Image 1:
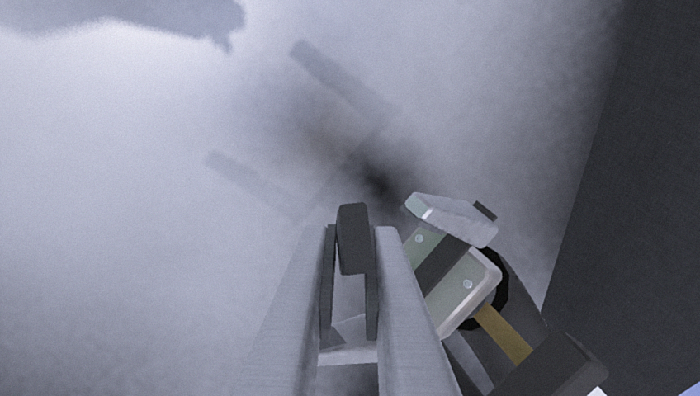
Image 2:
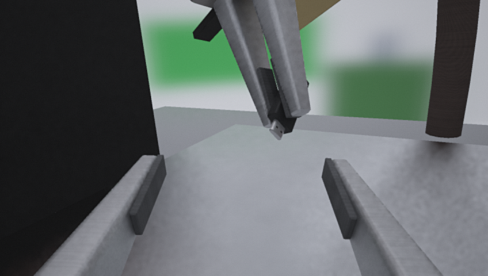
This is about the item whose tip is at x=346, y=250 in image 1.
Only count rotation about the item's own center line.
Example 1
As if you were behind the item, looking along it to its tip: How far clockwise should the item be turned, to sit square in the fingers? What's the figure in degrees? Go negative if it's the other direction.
8
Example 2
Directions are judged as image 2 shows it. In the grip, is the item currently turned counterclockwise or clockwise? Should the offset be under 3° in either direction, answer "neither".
clockwise
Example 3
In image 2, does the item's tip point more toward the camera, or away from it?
toward
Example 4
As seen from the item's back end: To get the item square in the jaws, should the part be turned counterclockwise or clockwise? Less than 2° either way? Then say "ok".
clockwise
